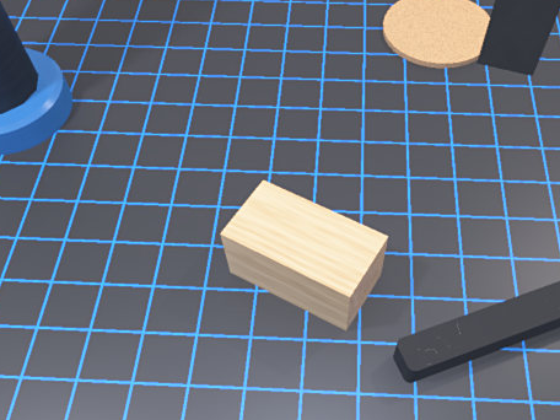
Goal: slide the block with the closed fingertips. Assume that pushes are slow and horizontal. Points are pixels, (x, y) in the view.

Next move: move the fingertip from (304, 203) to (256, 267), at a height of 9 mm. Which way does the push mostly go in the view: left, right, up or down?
down

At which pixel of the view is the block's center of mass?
(304, 255)

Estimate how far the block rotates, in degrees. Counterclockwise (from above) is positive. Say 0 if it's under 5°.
55
